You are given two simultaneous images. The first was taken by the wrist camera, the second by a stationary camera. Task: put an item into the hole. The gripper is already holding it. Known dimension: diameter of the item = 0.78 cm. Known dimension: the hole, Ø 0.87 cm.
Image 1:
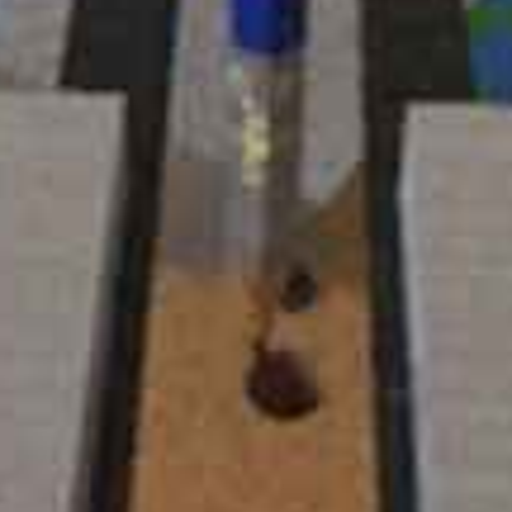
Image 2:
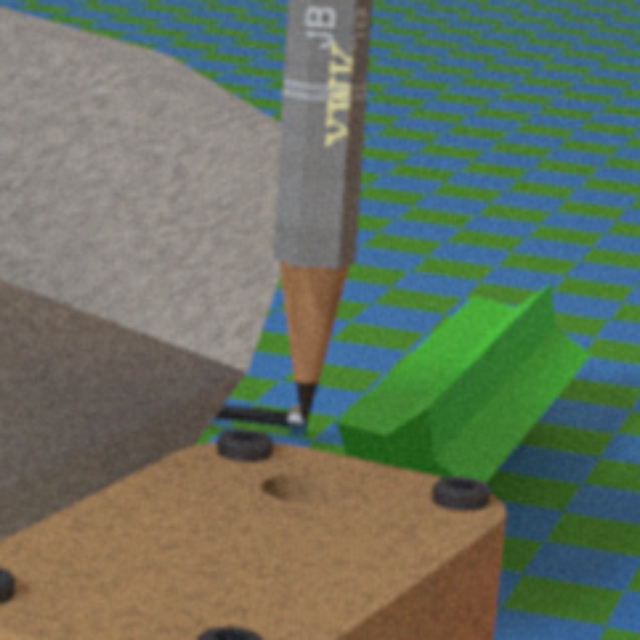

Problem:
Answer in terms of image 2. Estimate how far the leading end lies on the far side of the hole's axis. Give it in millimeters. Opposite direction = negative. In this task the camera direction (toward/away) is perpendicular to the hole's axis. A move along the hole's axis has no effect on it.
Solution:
-4

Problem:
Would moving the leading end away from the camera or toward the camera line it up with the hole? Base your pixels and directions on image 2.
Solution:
away

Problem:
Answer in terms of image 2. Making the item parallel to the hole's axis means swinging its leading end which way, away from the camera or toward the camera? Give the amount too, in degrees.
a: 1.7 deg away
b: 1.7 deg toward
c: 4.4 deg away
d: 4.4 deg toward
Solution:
c

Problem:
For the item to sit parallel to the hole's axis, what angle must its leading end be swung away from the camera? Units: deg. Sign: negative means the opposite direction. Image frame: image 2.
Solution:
4.4

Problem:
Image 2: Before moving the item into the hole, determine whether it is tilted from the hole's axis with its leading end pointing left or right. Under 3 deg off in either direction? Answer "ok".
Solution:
ok

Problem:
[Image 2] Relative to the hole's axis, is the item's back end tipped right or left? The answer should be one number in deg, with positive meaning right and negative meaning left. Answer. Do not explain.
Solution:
-1.4

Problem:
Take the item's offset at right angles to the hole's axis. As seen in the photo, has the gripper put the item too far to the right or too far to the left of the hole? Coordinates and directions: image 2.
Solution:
It has put it too far to the left.

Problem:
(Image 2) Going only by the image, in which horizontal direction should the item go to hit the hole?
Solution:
Rightward
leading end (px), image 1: (258, 358)
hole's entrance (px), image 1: (286, 383)
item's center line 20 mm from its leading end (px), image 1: (262, 210)
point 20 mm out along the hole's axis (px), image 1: (287, 255)
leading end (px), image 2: (304, 419)
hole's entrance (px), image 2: (305, 488)
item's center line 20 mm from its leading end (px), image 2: (317, 211)
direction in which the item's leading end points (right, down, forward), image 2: [-0.07, 0.99, 0.08]
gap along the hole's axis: 8 mm
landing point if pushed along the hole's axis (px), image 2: (297, 501)
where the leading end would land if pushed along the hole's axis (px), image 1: (258, 408)
